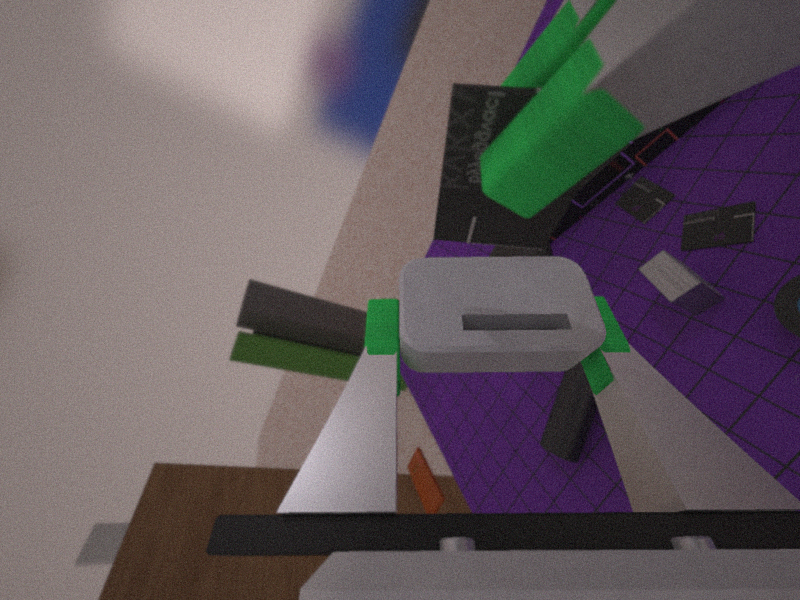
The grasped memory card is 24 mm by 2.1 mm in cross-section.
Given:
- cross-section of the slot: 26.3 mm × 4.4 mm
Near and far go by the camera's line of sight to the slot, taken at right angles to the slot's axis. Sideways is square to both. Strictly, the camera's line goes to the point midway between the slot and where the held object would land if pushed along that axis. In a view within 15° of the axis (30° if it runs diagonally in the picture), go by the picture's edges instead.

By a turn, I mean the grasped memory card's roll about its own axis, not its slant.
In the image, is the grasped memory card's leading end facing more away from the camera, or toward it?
away
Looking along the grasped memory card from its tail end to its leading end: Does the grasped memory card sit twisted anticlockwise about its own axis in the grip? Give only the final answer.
no
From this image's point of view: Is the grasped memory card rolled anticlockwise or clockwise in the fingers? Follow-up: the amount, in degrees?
clockwise, 2.1°
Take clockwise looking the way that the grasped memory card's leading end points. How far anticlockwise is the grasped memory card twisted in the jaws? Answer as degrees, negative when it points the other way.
-2.1
